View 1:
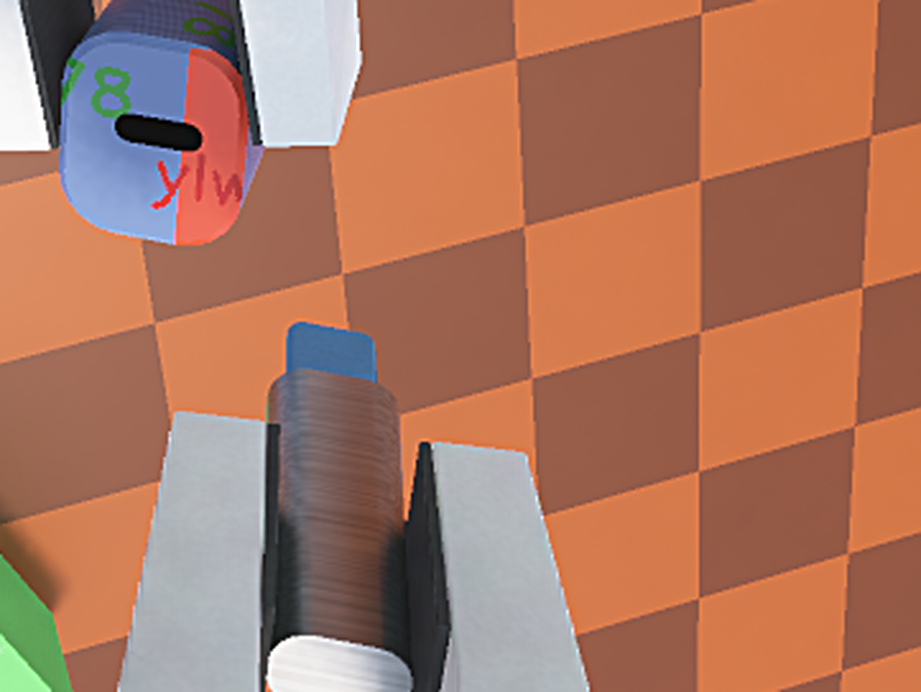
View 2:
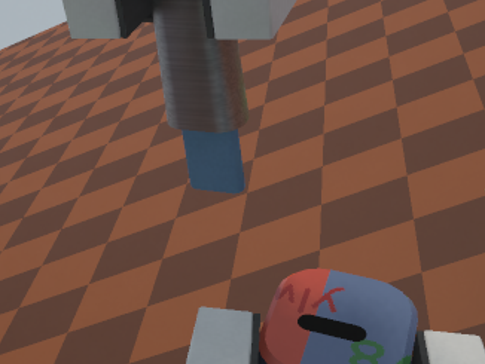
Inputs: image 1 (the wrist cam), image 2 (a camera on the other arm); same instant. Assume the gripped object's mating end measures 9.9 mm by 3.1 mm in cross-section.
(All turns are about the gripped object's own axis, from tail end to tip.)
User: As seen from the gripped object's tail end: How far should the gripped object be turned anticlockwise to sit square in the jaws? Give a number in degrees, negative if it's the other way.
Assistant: 4.9
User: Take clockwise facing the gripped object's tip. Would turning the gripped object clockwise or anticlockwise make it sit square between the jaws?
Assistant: Clockwise
